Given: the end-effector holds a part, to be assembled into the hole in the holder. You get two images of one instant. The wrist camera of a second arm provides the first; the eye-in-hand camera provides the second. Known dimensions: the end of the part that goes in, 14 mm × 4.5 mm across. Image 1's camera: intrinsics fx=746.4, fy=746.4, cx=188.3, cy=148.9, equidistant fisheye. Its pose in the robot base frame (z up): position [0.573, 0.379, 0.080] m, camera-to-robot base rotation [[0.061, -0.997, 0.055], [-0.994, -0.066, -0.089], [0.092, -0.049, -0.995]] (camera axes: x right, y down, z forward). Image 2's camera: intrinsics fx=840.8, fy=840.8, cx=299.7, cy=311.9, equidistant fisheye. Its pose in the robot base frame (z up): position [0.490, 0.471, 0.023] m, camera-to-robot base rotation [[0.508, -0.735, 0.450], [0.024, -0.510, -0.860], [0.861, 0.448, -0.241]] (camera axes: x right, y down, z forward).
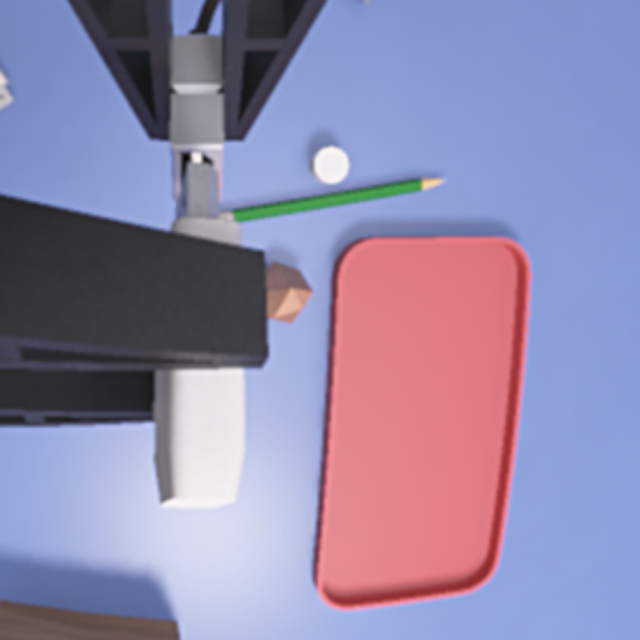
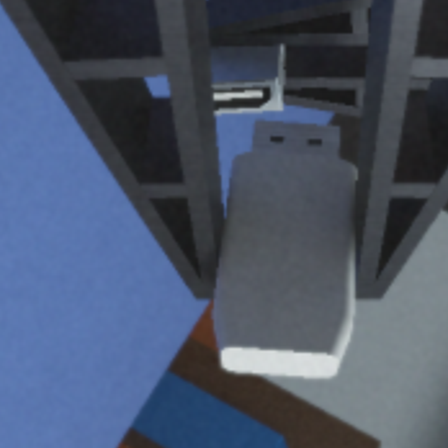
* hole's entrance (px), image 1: (196, 176)
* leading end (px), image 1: (197, 186)
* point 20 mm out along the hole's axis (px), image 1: (196, 293)
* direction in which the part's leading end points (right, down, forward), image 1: [0.01, -0.86, 0.51]
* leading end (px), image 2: (296, 130)
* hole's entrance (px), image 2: (230, 98)
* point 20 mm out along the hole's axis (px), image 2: (221, 187)
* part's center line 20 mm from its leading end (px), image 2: (289, 227)
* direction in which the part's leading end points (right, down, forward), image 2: [0.05, -0.86, 0.51]
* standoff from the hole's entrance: 8.5 mm
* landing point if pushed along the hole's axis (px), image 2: (297, 95)
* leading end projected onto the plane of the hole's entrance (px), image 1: (197, 135)

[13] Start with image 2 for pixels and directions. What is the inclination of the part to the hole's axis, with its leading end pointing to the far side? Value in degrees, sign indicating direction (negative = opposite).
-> 0

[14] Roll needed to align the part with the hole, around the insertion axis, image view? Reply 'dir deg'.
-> ccw 9

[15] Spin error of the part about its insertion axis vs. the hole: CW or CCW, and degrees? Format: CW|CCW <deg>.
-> CW 9

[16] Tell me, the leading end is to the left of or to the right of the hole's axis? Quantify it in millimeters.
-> right, 11.7 mm

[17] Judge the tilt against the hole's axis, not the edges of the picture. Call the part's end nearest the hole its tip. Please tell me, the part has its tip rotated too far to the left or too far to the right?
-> Too far to the right.

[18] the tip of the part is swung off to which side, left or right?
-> right

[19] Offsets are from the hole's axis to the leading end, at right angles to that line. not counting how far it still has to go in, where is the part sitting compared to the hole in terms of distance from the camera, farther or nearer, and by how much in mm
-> nearer, 2.0 mm

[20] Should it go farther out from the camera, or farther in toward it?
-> Farther out from the camera, 2.0 mm.

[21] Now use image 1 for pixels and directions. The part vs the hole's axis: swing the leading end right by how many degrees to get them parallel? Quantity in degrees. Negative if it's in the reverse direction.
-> 0
